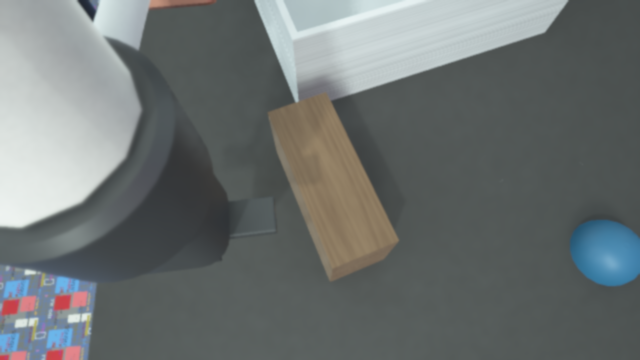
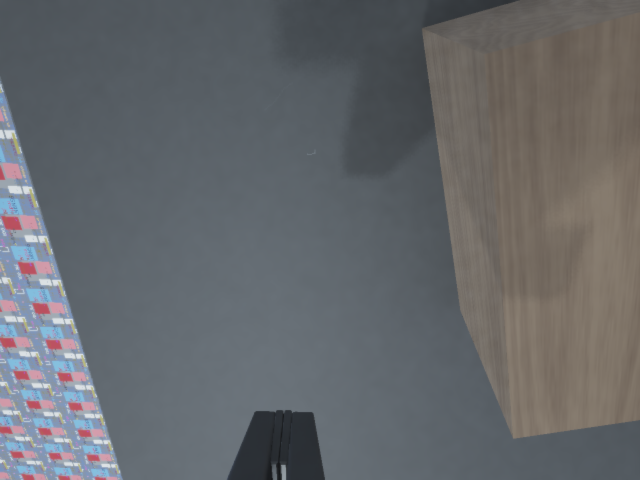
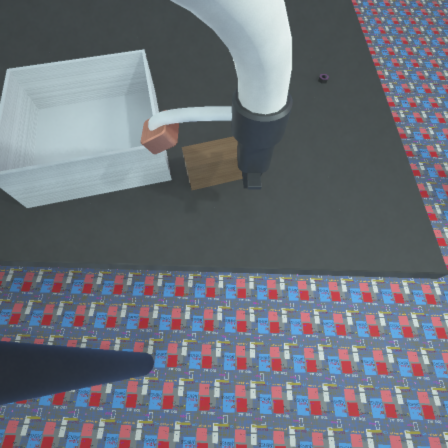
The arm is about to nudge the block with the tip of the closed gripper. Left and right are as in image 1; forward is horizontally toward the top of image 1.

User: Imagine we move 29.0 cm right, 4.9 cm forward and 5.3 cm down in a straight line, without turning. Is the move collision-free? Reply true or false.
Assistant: false
